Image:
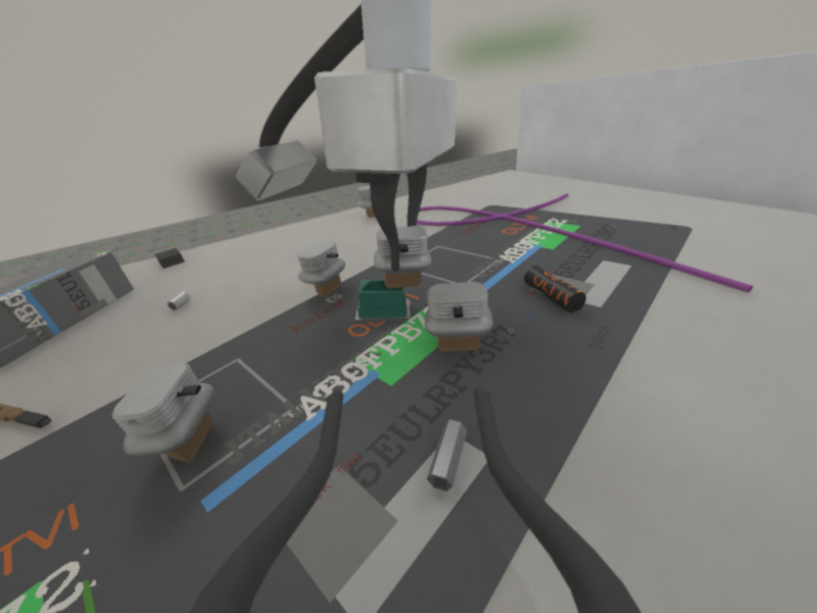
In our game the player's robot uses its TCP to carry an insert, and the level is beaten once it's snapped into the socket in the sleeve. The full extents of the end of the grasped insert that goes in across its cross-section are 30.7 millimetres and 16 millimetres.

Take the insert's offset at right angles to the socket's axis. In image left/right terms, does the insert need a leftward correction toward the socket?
Yes
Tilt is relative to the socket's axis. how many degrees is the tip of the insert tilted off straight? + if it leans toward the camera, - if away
-3°
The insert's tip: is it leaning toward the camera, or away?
away
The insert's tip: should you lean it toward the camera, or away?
toward
